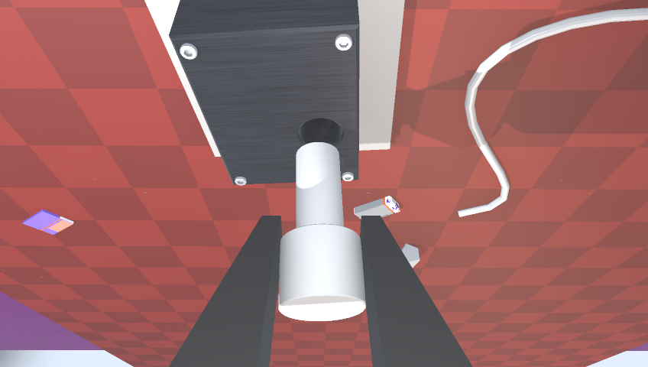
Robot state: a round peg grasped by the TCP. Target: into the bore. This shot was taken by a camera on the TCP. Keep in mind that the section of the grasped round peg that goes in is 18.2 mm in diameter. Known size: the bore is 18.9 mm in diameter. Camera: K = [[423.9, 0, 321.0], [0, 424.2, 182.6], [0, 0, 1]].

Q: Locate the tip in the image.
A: (317, 155)
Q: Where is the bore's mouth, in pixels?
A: (320, 134)
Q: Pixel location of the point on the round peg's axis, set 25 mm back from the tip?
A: (319, 206)
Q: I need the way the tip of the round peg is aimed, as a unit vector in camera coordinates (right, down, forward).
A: [-0.03, -0.84, 0.55]
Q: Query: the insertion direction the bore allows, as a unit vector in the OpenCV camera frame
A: [0.00, -0.83, 0.56]
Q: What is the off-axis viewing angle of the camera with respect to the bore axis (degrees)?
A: 49
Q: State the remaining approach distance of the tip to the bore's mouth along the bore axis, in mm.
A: 11.3 mm
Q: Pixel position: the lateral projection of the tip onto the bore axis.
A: (320, 154)
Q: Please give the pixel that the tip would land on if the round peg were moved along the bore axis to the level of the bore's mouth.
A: (317, 135)
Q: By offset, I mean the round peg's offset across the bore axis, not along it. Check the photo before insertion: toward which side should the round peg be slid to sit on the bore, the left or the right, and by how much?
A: The right, 1.3 mm
